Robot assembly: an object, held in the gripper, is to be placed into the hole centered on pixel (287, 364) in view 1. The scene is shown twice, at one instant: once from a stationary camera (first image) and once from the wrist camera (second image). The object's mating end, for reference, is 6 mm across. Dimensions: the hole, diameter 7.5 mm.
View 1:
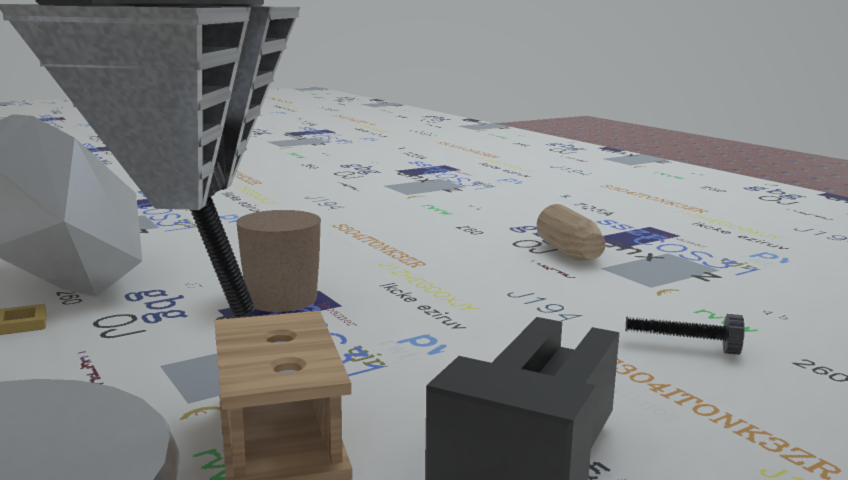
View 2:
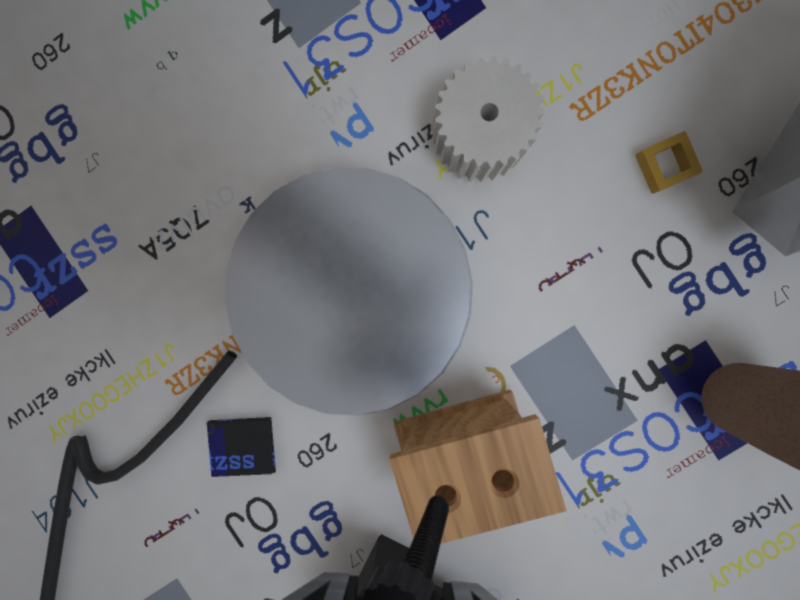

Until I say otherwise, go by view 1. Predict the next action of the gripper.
Tilt the object's rear end 15 deg to the right and 12 deg away from the viewer, pivoting on its tip. Shift the object 10.5 mm to the right and 1.9 mm away from the viewer. Then guide it straight in.
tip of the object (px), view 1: [244, 311]
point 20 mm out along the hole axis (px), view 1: [284, 293]
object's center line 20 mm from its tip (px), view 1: [217, 245]
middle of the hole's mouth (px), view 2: [446, 498]
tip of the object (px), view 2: [438, 506]
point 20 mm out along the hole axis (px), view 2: [455, 552]
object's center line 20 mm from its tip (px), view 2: [423, 552]
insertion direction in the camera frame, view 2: [0.04, -0.03, 1.00]
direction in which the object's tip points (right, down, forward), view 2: [0.29, 0.19, 0.94]
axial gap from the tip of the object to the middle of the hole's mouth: 16.7 mm
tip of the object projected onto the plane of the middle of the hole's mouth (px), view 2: [433, 469]
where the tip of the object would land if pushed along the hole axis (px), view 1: [247, 371]
